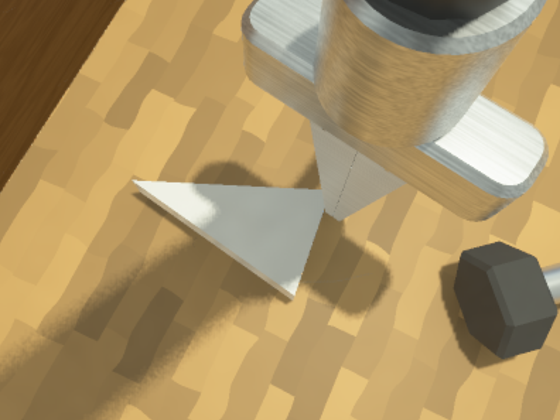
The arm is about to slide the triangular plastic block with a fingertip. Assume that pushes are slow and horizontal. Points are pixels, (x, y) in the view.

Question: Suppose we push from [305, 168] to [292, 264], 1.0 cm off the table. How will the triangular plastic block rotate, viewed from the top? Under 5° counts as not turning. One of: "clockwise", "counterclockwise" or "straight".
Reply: clockwise

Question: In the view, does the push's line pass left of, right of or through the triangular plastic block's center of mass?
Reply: Right of it

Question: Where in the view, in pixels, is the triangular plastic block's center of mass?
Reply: [251, 225]

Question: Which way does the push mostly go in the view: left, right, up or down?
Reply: down
